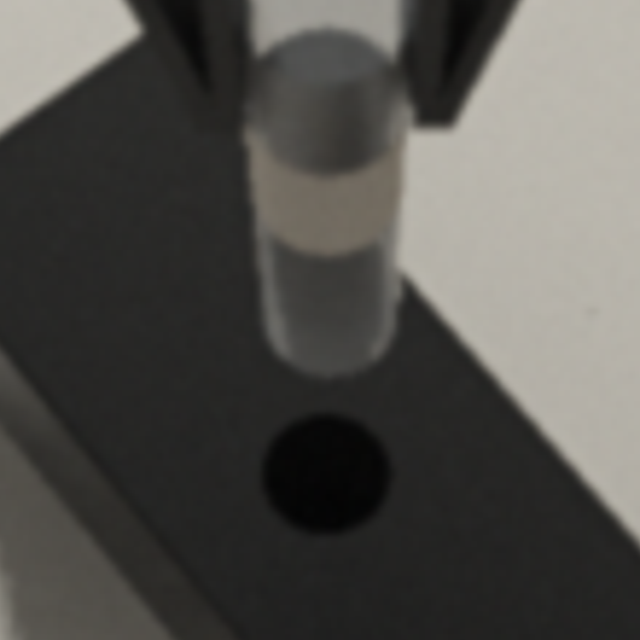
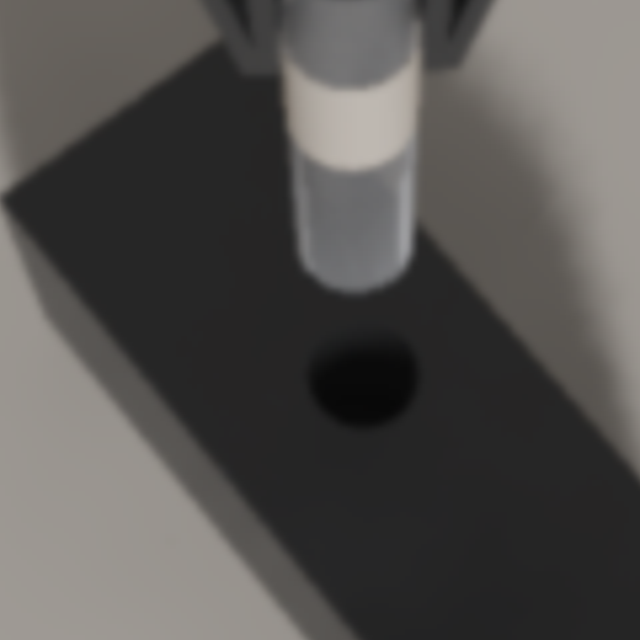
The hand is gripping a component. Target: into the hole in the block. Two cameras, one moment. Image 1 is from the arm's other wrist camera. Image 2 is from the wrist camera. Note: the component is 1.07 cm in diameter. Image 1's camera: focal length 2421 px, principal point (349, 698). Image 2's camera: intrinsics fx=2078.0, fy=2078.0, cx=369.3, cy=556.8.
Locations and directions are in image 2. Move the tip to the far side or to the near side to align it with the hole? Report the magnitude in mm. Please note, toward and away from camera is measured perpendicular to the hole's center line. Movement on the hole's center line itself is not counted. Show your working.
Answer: Image 2: tip at (354, 243), hole at (363, 375)
Image 1: tip at (330, 319), hole at (326, 474)
Let g be the gap along the axis, d the offset away from image 2's camera, and s the offset to the right in image 2
s ≈ -0.7 mm
In image 2 it looks 12.4 mm out along the axis: 0.34 g + 0.94 d = 12.4
In image 1 it looks 12.5 mm out along the axis: 0.35 g - 0.94 d + 0.01 s = 12.5
Solving: g = 36.1 mm, d = 0.1 mm
Answer: 0.1 mm to the near side
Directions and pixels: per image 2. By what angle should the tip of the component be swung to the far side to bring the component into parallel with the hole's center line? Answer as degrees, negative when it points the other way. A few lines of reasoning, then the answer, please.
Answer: If it were straight, the component would be seen about 24° from end-on
It's seen about 26° from end-on
Its top leans 26 - 24 = 2° to the far side, so its tip points to the near side
Answer: 2
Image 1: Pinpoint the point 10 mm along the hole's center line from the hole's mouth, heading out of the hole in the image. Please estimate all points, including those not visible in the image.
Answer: (325, 435)
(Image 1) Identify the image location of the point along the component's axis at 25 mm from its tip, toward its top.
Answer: (328, 184)
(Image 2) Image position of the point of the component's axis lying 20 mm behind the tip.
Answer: (352, 140)
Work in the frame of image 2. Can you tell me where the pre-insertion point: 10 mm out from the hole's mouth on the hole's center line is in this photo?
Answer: (363, 343)
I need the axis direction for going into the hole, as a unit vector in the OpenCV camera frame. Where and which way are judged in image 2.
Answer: [0.00, 0.26, 0.97]
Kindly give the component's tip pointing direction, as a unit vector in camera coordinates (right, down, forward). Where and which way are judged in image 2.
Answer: [0.00, 0.29, 0.96]
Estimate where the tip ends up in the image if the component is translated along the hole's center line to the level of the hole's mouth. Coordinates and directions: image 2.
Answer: (357, 374)
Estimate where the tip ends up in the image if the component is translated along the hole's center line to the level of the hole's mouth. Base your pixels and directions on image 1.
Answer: (333, 475)
